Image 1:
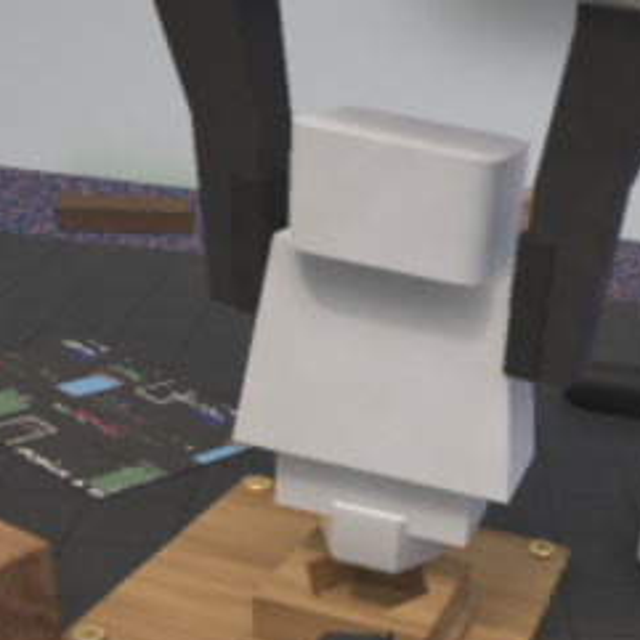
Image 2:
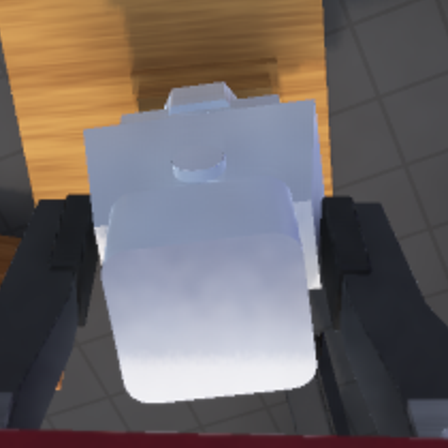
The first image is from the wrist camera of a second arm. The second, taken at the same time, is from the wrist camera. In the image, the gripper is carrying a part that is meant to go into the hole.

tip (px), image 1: (380, 543)
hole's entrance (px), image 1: (367, 578)
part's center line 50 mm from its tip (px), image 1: (405, 264)
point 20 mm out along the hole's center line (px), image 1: (372, 476)
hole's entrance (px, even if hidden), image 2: (209, 146)
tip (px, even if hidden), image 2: (204, 123)
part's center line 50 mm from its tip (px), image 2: (208, 249)
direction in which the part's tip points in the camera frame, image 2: [0.02, -0.36, 0.93]
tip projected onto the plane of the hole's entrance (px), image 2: (204, 117)
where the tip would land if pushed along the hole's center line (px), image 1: (379, 557)
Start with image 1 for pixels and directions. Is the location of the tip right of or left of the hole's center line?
right
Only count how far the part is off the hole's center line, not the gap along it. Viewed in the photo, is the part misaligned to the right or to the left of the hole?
Right
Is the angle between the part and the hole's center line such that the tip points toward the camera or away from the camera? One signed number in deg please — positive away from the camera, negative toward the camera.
-1
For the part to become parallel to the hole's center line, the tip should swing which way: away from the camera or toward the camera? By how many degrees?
away, 1°
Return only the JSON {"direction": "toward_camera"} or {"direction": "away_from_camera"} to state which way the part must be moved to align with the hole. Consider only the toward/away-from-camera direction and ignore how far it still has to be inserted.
{"direction": "toward_camera"}
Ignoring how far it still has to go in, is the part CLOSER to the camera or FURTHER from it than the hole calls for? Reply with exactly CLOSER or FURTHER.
FURTHER
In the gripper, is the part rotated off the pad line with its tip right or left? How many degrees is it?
left, 1°
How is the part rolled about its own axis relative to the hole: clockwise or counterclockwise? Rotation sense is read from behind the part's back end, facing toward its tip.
counterclockwise
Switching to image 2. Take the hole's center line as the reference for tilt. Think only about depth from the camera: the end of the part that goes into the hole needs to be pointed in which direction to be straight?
Toward the camera
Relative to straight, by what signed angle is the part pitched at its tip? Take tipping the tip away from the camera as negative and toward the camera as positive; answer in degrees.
-2°
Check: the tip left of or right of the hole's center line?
left
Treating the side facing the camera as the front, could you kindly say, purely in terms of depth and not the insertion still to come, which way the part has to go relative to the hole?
Toward the back
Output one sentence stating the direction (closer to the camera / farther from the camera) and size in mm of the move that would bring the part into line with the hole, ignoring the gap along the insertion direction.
Move it 7.6 mm farther from the camera.
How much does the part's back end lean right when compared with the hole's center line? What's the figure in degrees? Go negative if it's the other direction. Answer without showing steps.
1
